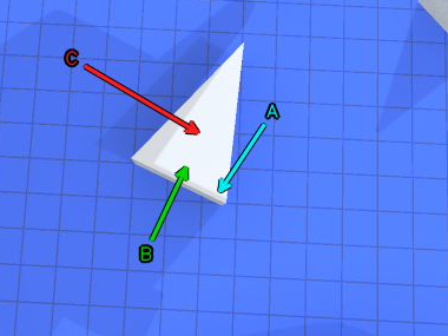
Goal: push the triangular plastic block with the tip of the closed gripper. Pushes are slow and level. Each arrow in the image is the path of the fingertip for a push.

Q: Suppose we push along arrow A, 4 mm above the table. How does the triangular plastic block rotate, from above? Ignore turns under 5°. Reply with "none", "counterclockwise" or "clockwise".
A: clockwise
